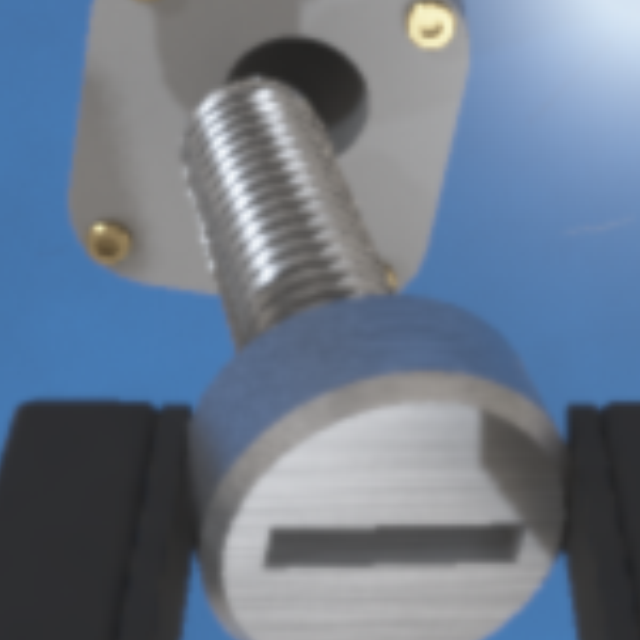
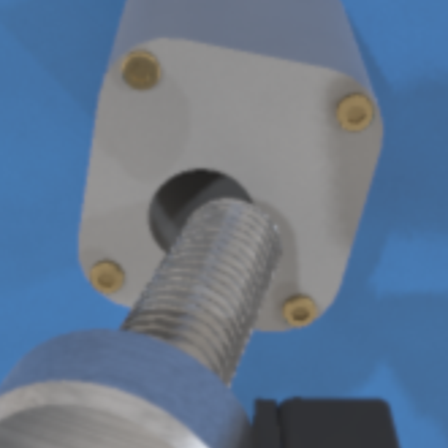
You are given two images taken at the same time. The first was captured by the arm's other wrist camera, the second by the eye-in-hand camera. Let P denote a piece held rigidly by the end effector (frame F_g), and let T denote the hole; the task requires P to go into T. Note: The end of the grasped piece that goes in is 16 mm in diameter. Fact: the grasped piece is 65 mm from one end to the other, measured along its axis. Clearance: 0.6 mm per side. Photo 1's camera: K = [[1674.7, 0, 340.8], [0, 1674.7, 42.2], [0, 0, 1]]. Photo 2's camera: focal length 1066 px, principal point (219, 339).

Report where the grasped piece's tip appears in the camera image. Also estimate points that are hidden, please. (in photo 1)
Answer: (249, 138)
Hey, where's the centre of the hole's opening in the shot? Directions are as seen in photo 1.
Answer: (295, 103)
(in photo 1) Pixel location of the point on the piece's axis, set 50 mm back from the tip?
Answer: (352, 421)
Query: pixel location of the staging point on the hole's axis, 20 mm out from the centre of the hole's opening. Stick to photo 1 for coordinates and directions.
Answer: (289, 190)
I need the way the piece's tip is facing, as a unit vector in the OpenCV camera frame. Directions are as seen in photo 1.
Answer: [-0.22, -0.43, 0.87]
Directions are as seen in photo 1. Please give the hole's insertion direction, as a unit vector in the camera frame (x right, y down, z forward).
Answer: [0.01, -0.42, 0.91]
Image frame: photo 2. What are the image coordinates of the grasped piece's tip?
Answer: (232, 244)
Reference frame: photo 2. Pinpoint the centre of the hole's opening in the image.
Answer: (201, 218)
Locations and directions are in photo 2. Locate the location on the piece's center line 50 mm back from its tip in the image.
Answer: (134, 431)
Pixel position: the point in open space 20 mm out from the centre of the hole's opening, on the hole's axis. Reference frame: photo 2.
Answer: (199, 280)
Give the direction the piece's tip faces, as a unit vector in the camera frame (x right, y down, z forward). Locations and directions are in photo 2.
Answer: [0.23, -0.50, 0.84]
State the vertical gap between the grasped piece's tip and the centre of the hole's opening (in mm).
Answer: 8.6 mm
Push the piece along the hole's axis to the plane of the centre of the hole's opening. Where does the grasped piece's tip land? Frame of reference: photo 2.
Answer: (232, 219)
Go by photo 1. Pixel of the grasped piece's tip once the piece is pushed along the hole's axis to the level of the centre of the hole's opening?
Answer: (253, 103)
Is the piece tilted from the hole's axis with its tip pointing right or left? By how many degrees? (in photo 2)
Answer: Right, 13.2°
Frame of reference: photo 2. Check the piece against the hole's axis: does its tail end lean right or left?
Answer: Left
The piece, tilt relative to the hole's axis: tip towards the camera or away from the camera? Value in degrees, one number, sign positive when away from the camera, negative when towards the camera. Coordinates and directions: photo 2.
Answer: 1.5
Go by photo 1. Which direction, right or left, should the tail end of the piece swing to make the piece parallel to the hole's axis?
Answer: Left
